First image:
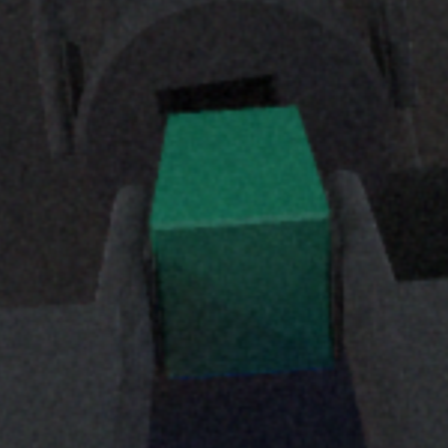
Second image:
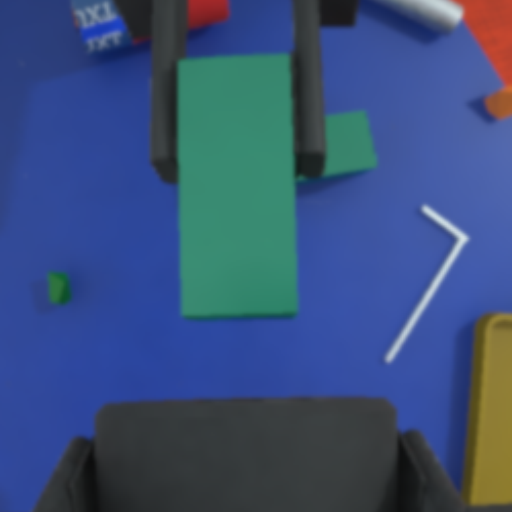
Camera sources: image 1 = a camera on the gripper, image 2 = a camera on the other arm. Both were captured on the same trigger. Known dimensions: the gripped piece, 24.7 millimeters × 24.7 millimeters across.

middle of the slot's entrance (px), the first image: (223,138)
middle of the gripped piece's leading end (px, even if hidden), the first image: (236,170)
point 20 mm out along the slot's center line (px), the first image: (225,174)
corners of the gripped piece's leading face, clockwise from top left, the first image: (173,117), (292,109), (297,220), (183,228)
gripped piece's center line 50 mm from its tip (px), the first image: (243,273)
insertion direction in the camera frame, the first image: [-0.04, -0.39, 0.92]
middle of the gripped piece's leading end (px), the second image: (243,318)
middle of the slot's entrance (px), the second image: (255,399)
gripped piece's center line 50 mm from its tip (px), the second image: (238,111)
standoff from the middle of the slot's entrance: 18.7 mm
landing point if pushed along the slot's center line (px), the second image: (245,400)
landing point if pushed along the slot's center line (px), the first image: (234,137)
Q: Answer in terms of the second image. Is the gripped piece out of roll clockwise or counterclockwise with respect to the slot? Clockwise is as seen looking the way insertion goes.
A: clockwise
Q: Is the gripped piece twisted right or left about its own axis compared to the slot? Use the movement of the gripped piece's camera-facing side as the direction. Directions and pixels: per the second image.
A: left
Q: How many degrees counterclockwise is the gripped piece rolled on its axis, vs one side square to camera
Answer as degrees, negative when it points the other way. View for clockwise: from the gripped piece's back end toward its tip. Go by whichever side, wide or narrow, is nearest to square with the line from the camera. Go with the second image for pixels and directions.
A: -4
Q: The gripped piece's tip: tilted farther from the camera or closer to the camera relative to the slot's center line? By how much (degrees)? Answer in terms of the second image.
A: farther, 4 degrees
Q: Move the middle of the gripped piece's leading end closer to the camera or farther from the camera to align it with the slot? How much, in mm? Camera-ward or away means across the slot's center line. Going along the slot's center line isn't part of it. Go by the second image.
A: closer, 0.1 mm
